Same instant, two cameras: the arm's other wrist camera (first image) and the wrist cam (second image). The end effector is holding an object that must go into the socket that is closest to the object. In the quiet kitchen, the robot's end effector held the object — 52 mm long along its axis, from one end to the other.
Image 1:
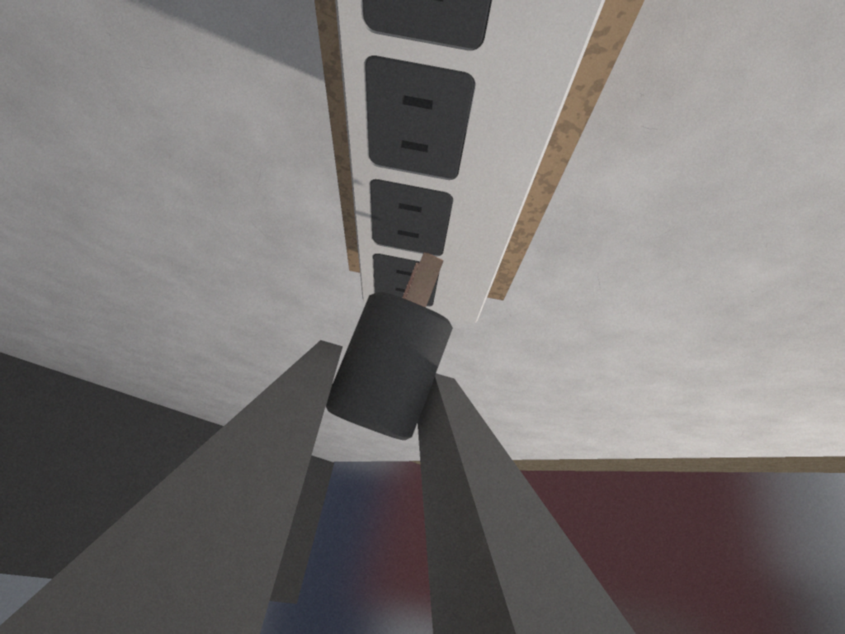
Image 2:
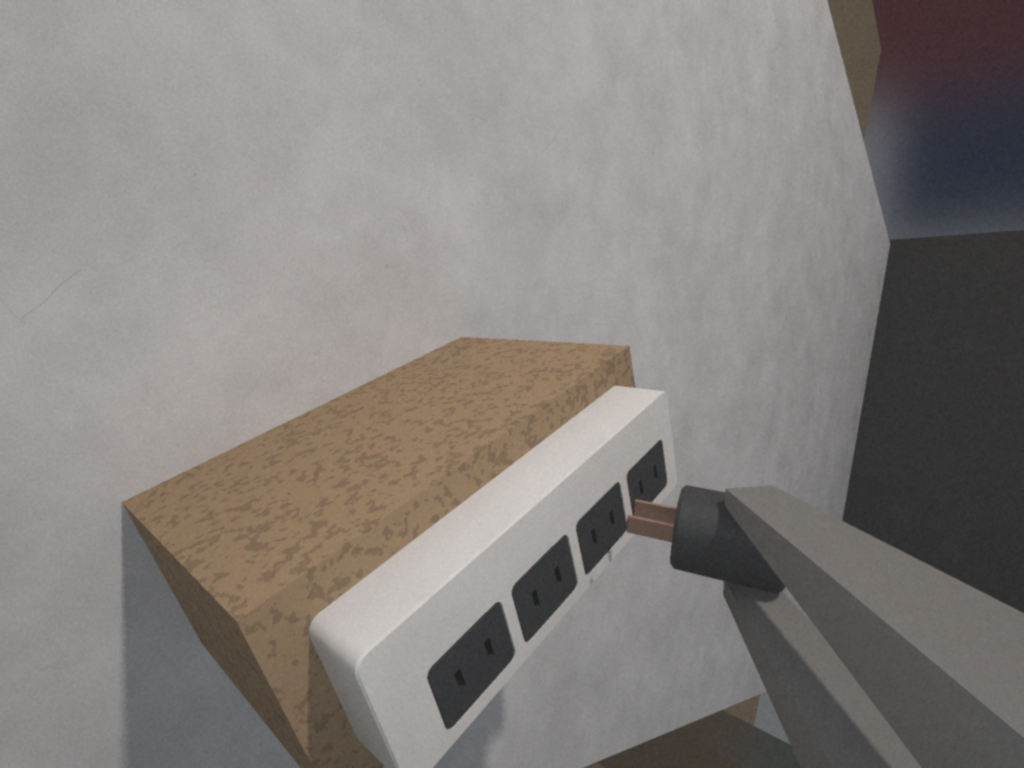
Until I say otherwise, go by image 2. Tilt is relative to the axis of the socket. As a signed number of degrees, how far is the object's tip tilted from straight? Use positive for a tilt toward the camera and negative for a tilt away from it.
+20°
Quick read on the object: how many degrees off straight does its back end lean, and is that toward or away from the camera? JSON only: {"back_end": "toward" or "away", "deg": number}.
{"back_end": "away", "deg": 20}
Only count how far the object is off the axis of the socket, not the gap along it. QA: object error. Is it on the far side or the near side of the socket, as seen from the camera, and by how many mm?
Near side, 5.3 mm
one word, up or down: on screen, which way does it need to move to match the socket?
down
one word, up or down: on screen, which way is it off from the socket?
up
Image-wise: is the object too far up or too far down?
Too far up
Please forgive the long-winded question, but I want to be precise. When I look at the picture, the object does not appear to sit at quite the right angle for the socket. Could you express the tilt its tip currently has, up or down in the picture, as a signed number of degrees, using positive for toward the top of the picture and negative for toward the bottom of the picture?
-5°
